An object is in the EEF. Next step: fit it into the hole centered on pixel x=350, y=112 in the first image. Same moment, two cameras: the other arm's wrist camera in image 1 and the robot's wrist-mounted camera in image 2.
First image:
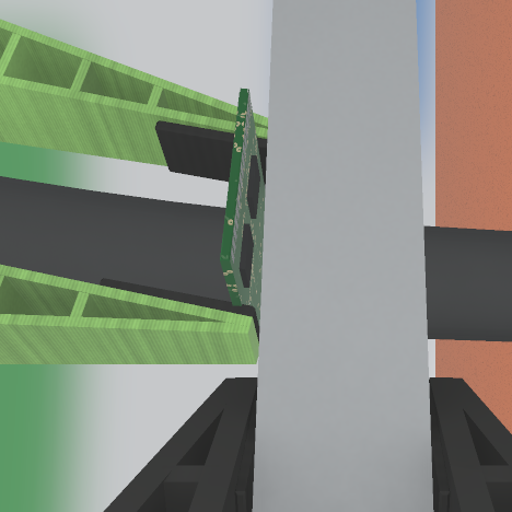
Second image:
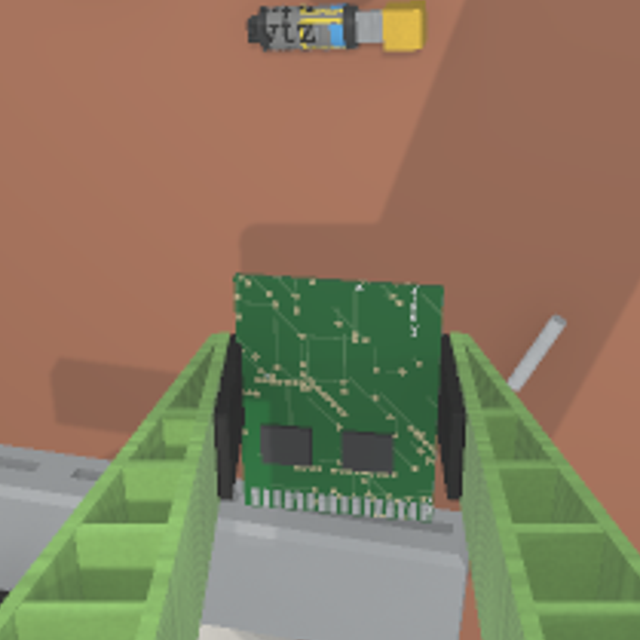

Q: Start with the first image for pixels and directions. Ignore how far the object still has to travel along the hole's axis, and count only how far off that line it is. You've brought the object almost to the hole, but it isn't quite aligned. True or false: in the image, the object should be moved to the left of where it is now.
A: False

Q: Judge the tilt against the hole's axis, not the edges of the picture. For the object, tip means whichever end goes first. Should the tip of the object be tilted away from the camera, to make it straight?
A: No

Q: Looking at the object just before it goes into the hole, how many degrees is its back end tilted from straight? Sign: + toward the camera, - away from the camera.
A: +2°
